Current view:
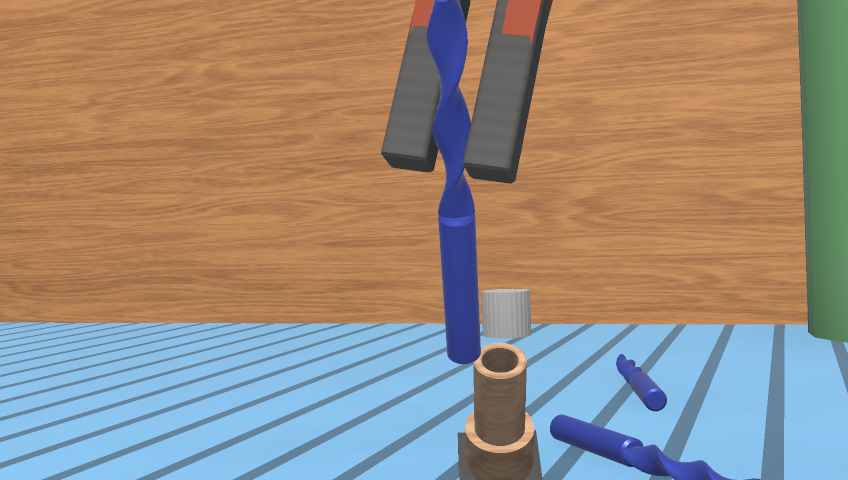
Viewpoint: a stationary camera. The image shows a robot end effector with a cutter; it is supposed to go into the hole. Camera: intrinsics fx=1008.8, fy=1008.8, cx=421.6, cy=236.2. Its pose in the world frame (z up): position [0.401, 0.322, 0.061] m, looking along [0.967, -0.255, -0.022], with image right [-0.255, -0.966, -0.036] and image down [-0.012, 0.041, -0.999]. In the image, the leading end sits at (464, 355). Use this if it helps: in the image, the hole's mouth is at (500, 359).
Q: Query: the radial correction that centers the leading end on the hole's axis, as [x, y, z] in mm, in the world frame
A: [0.7, -8.0, 1.9]
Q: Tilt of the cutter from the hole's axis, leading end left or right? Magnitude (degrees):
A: Right, 1°
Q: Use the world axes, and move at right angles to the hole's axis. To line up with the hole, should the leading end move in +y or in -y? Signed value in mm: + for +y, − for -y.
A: -8
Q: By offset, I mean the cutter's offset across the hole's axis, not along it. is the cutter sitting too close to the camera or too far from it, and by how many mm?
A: too close to the camera, 4 mm
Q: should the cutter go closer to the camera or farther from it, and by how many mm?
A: farther from the camera, 4 mm
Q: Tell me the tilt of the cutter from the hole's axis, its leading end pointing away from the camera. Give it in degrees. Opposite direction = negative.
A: -1
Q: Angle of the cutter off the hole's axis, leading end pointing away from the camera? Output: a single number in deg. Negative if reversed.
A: -1
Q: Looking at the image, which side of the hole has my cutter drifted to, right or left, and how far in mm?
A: Left, 7 mm
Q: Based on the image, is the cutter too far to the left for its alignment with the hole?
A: Yes
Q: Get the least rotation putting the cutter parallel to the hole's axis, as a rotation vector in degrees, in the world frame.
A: [1, -2, 1]
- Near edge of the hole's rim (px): (500, 371)
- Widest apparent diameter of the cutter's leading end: 27 px
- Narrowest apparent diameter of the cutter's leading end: 18 px
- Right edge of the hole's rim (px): (518, 359)
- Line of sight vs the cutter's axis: 49°
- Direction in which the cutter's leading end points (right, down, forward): [0.06, 0.83, 0.56]
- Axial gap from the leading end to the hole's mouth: 4 mm
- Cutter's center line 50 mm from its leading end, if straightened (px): (459, 139)
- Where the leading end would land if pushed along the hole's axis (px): (464, 371)
